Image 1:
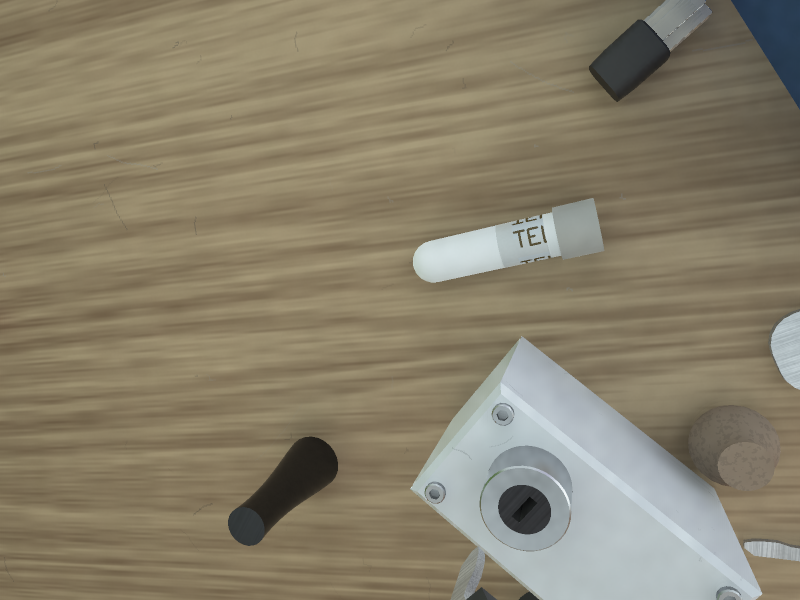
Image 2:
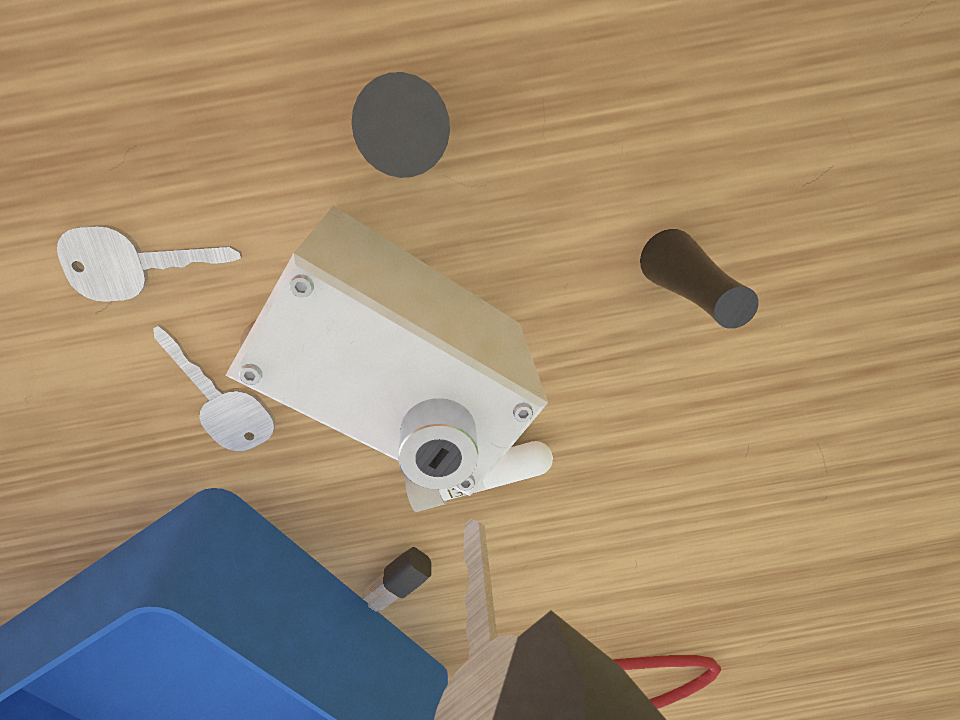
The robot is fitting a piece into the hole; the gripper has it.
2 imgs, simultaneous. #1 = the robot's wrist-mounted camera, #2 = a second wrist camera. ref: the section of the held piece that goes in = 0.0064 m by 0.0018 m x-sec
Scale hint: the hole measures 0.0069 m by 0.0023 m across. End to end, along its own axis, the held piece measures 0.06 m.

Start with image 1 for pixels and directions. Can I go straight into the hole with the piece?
No. Twist the piece 6.1° counterclockwise, as seen from its rear end. Shift the piece 7.4 mm right. Then push it straight in.
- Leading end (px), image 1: (478, 552)
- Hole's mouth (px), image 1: (524, 509)
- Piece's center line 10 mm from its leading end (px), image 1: (469, 580)
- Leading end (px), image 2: (471, 523)
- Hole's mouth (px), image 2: (438, 458)
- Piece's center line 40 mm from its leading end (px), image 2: (485, 691)
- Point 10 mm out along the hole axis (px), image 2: (438, 482)
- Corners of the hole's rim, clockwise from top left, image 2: (442, 447), (449, 451), (435, 469), (428, 465)
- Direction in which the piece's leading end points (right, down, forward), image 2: [-0.07, -0.43, 0.90]
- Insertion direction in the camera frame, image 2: [-0.07, -0.45, 0.89]
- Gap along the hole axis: 23.7 mm
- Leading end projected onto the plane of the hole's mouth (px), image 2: (466, 460)
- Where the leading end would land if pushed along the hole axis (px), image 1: (493, 500)
